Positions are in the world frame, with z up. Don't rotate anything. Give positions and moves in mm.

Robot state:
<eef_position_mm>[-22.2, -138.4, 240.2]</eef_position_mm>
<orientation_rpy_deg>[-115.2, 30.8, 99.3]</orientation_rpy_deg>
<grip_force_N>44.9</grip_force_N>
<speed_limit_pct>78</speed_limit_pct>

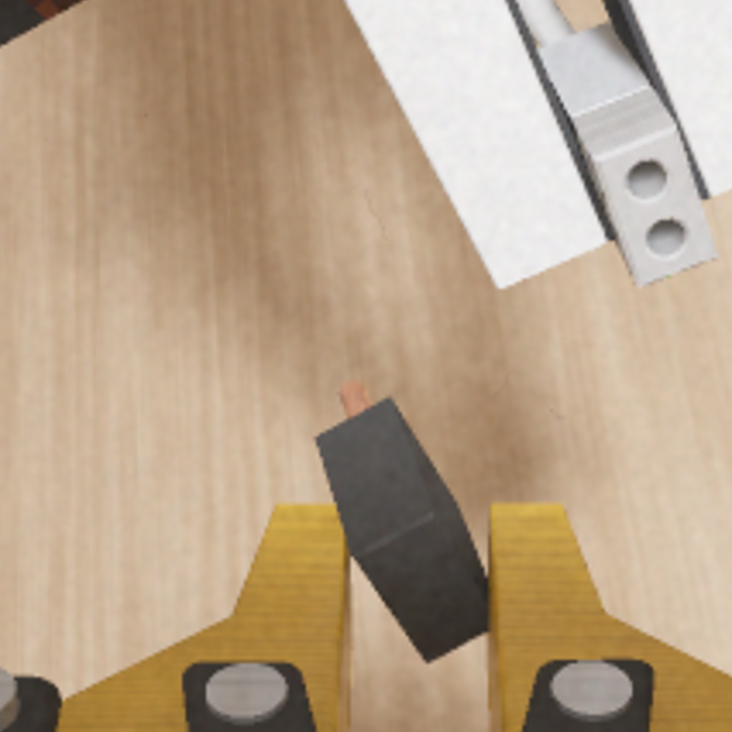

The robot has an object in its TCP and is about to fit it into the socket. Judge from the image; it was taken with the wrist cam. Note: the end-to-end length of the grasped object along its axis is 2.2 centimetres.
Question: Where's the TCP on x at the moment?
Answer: -22.2
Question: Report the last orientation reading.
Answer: [-115.2, 30.8, 99.3]
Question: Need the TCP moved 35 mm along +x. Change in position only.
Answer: [35.0, 0.0, 0.0]
